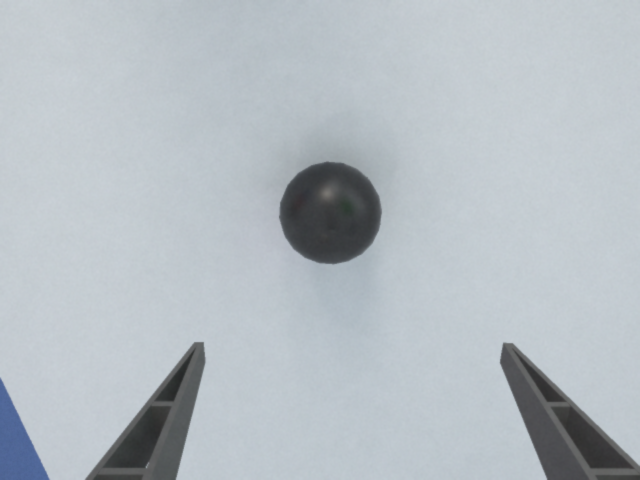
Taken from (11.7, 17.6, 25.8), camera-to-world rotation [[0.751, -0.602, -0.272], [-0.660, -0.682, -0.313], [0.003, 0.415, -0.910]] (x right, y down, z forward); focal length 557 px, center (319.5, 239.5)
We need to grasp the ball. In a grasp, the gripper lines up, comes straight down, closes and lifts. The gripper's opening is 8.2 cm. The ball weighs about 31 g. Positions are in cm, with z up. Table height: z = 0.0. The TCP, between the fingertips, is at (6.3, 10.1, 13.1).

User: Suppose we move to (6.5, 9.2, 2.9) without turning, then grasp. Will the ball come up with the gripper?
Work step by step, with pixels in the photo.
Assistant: Open fingertips: (263, 224) and (446, 225)
Their height above the table: 2.9 cm
Way in: clear.
The fingers overlap it by 1.8 cm from their tips.
Width at the pads: 4.4 cm
Once gripped, the pads press on it about 10° from head-on.
Weight: about 31 g
Center of mass: (330, 213), 0.3 cm horizontally from the middle of where it's gripped
The pads can hold that.
Answer: Yes.

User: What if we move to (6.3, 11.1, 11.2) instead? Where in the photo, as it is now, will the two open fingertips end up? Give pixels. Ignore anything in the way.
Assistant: (191, 292) and (462, 293)

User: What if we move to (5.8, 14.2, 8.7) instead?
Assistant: (127, 201) and (377, 202)
